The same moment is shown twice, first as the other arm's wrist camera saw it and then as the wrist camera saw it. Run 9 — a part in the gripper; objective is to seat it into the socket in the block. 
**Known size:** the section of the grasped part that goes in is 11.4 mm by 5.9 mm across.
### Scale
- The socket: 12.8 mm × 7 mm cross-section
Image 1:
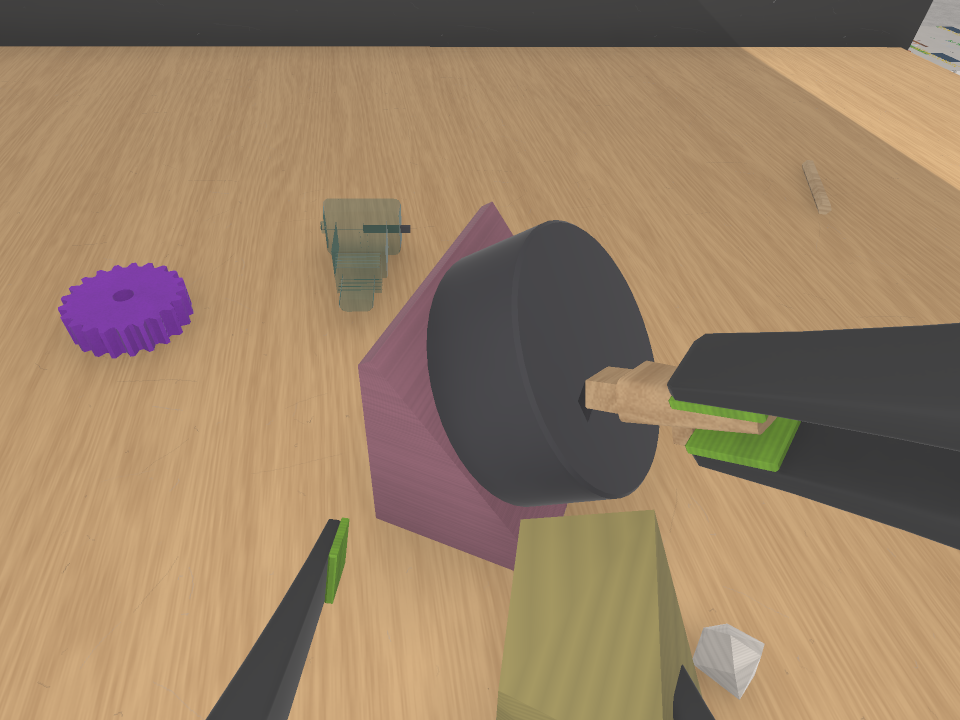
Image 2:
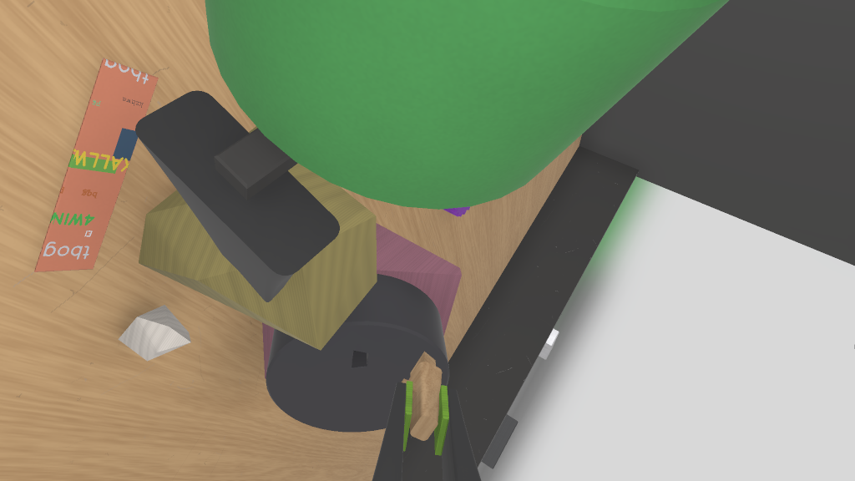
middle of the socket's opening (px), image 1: (587, 398)
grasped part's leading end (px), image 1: (597, 385)
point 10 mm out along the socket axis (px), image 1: (619, 392)
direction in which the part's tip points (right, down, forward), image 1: [-0.69, -0.09, 0.72]
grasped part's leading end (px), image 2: (423, 364)
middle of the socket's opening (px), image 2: (360, 359)
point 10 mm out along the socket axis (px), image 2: (360, 378)
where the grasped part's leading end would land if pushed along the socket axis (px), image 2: (418, 323)
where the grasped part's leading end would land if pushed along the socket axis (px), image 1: (519, 402)
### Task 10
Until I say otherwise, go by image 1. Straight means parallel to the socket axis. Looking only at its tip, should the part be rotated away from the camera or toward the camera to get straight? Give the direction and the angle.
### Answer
Toward the camera, 9°
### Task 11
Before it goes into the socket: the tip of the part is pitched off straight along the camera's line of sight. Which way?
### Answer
Away from the lens
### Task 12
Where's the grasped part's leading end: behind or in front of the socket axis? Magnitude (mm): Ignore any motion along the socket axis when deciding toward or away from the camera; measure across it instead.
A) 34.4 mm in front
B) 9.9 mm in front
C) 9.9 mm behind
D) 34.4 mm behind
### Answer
A
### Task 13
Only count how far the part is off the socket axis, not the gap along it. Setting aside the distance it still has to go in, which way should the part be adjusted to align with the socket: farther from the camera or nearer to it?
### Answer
Farther
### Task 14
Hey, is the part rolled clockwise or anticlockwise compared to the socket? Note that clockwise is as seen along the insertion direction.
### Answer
clockwise
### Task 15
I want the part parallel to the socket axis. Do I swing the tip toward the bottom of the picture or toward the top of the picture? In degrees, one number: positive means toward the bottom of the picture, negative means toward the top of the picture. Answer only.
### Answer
17
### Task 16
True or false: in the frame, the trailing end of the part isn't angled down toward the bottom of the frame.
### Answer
False
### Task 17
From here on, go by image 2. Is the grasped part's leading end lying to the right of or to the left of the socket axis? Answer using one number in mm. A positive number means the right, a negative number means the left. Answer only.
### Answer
26.8
